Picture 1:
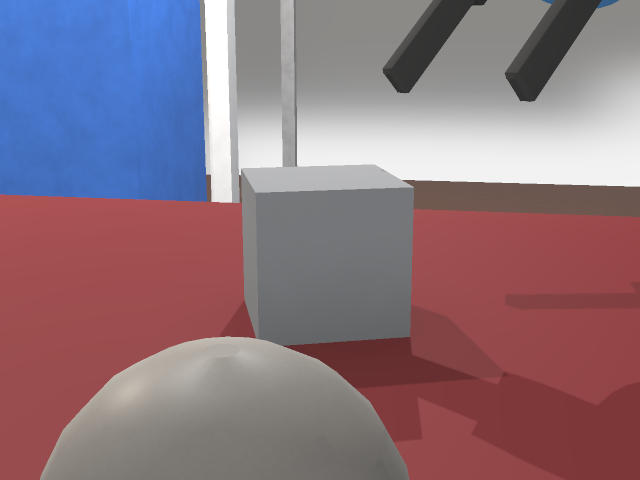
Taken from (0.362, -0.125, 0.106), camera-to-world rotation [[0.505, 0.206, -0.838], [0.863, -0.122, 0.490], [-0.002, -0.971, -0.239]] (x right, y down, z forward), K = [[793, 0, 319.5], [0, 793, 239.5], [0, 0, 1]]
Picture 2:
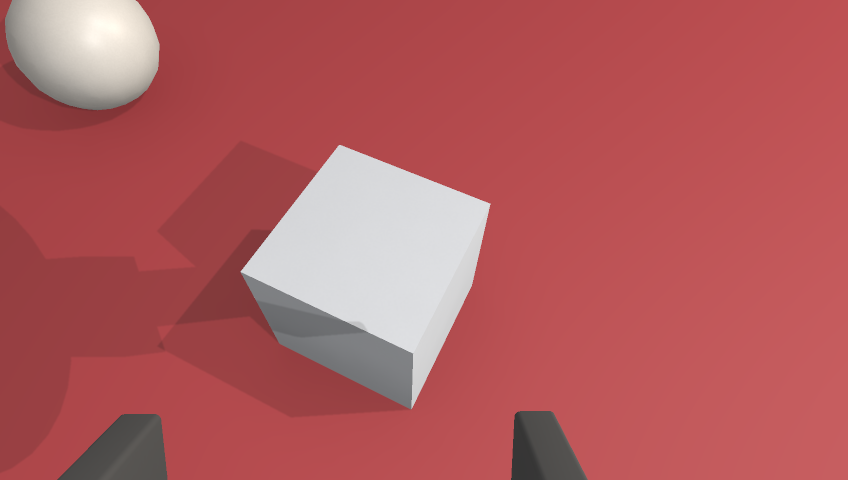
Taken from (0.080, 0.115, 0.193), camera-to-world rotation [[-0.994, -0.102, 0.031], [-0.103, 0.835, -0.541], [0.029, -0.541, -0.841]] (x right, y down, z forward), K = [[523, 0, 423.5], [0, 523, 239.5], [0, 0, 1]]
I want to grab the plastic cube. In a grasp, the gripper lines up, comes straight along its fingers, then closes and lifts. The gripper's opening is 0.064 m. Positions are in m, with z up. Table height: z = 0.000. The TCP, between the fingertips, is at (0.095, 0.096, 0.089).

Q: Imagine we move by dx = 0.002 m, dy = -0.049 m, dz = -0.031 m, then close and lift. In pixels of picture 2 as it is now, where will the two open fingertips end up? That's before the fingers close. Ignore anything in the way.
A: (264, 288) and (487, 288)

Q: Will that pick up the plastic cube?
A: No

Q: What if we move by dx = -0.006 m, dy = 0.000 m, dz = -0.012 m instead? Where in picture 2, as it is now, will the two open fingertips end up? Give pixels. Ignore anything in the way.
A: (219, 462) and (529, 459)

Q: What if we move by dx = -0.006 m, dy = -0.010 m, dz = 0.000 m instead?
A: (219, 396) and (543, 394)

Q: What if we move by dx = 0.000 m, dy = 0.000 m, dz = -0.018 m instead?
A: (201, 465) and (496, 461)

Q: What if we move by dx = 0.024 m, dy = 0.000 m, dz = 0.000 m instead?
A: (45, 433) and (386, 430)
